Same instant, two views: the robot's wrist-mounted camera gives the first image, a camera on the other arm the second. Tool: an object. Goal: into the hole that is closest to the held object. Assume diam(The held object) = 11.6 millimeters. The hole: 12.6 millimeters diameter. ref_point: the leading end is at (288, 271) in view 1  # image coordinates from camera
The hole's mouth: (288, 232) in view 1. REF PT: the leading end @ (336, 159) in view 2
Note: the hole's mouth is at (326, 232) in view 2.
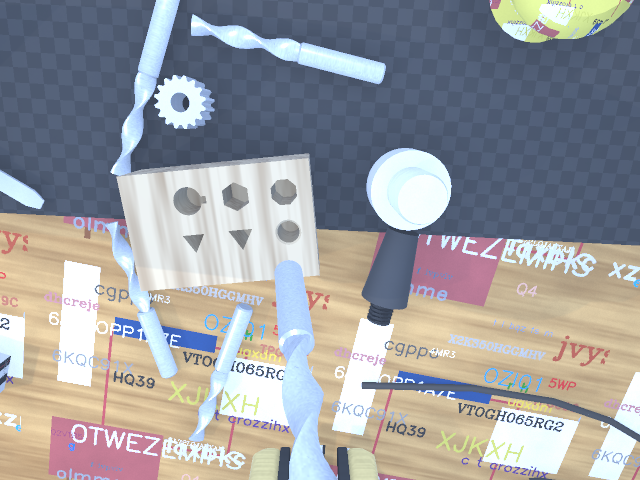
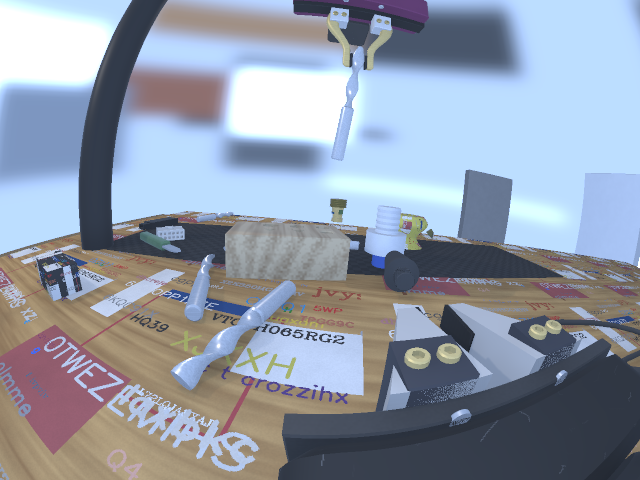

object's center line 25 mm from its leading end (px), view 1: (292, 303)
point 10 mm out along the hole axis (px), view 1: (287, 236)
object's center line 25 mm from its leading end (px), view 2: (342, 133)
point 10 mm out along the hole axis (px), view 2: (327, 221)
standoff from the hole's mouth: 69 mm
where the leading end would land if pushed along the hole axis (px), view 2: (330, 232)
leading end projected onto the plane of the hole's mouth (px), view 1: (294, 232)
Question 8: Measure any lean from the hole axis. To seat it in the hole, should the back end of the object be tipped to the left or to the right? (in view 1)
left
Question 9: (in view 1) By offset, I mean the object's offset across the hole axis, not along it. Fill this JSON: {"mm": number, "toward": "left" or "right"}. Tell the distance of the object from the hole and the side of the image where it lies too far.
{"mm": 4, "toward": "right"}
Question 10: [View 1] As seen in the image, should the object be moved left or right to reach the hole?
Left
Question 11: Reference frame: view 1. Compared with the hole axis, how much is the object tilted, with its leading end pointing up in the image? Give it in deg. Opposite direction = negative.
10
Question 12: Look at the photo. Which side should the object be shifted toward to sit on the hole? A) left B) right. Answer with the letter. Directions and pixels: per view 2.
A
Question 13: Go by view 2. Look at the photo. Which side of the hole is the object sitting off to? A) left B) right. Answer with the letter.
B
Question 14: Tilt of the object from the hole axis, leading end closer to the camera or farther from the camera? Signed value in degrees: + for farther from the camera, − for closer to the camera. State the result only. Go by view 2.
9
